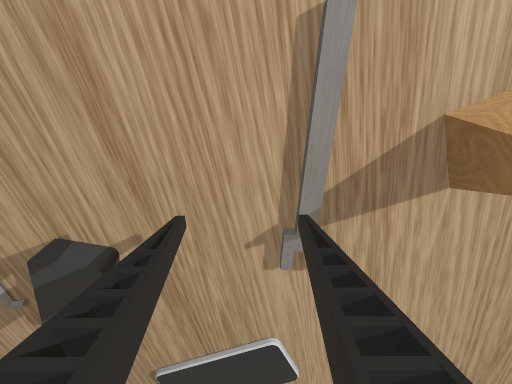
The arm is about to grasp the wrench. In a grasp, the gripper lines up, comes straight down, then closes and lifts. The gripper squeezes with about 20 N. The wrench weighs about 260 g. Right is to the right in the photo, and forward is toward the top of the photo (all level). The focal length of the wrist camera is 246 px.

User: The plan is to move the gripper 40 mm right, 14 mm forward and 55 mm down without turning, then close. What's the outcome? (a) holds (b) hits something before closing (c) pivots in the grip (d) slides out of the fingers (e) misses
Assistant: e

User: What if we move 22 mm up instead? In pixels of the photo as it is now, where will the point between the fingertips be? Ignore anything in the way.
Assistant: (238, 250)

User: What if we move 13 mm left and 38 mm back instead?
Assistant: (220, 279)

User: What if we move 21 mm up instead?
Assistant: (238, 248)

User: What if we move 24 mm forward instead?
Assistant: (240, 174)

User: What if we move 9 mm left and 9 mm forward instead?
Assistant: (222, 203)

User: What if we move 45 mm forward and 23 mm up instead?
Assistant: (234, 138)

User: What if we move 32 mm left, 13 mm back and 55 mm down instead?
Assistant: (201, 193)

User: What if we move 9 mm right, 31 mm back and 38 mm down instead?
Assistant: (260, 229)
